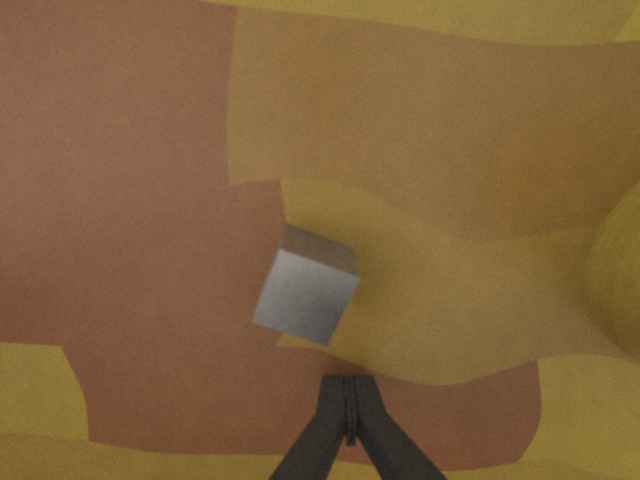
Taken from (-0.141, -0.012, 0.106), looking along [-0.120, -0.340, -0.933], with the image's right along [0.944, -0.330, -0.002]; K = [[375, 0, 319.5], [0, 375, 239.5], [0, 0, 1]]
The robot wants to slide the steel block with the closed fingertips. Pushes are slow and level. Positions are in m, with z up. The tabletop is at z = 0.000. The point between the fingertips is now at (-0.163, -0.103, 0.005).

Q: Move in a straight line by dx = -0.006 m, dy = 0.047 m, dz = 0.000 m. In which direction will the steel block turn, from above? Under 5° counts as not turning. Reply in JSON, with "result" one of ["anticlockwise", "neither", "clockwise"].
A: {"result": "clockwise"}

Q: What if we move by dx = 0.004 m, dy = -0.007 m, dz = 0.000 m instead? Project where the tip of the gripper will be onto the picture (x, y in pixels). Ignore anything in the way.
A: (365, 399)

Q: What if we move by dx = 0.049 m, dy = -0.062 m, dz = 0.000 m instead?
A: (521, 475)
